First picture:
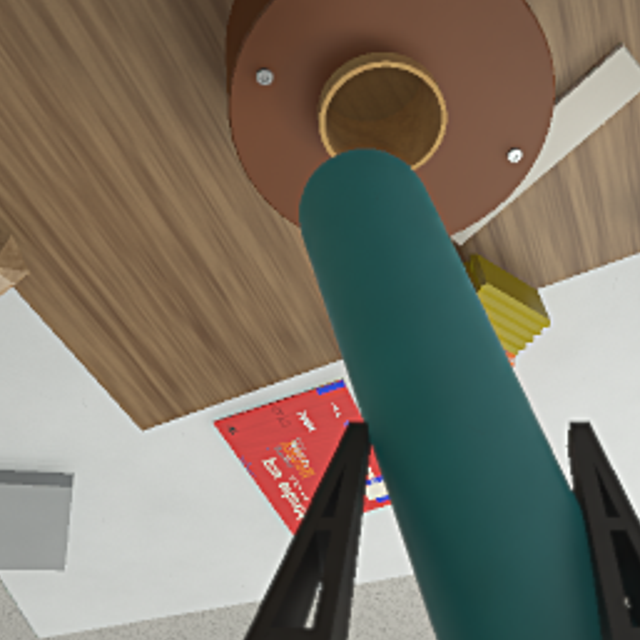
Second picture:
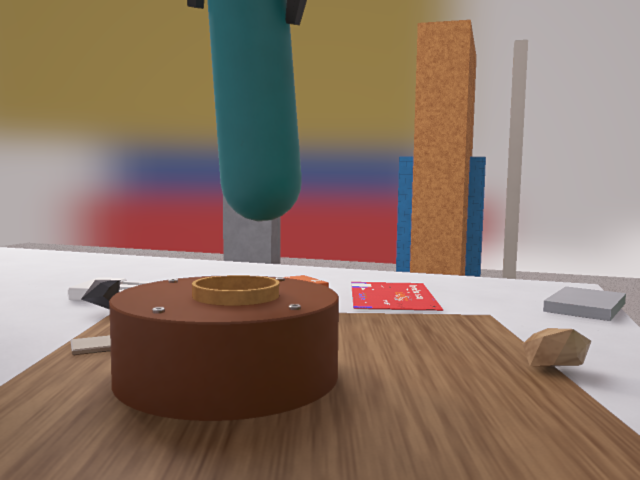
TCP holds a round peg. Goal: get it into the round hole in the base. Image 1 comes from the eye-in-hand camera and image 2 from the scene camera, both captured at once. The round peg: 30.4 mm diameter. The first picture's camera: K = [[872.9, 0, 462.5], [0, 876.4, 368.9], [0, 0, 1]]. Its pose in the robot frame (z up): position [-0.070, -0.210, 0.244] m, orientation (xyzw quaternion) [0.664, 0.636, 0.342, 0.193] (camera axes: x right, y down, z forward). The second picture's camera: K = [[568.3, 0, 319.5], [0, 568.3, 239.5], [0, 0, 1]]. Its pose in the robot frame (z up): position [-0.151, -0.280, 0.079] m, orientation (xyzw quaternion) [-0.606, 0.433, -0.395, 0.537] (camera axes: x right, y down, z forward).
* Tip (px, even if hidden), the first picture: (349, 176)
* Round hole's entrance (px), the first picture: (384, 123)
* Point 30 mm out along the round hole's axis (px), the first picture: (402, 186)
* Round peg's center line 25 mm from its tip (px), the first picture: (377, 246)
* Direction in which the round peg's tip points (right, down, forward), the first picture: [-0.33, -0.74, 0.59]
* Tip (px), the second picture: (264, 220)
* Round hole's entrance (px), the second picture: (236, 282)
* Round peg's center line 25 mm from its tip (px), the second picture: (259, 154)
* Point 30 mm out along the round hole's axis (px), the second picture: (235, 204)
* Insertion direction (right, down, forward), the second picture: [-0.01, 0.99, 0.11]
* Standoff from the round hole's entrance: 24 mm
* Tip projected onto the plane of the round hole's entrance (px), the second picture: (264, 284)
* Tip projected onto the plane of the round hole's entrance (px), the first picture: (338, 125)
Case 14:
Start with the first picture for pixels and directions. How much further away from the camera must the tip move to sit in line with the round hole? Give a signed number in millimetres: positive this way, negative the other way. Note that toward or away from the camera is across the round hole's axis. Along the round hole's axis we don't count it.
2
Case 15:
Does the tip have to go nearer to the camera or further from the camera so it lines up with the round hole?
Further
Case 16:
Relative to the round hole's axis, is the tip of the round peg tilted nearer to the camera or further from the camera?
Nearer
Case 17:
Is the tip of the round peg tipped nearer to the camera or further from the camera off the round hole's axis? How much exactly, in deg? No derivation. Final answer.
7° nearer
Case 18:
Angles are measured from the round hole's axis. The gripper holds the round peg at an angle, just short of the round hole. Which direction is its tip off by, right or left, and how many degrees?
Left, 6 degrees
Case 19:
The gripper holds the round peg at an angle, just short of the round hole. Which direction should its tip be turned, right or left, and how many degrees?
Right, 6 degrees
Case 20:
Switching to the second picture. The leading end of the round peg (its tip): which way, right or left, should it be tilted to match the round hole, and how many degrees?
Left, 4°
